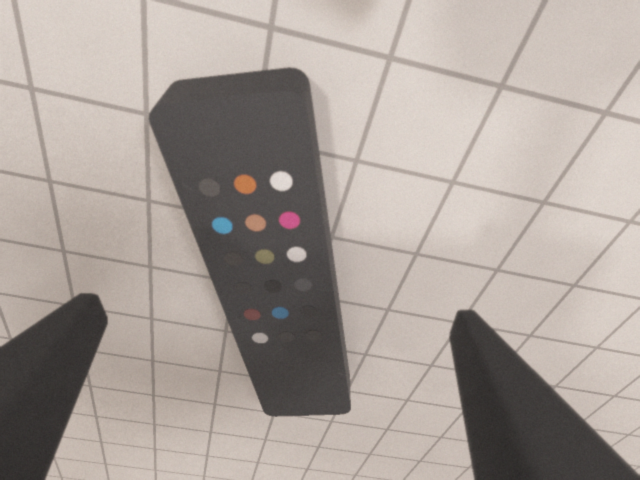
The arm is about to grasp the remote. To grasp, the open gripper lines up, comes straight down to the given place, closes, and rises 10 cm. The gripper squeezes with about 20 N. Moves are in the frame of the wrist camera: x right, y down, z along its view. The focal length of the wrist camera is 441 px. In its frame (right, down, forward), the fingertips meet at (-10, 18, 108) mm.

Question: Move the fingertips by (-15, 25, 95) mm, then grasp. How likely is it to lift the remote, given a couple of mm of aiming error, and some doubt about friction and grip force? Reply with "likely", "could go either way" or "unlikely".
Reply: likely
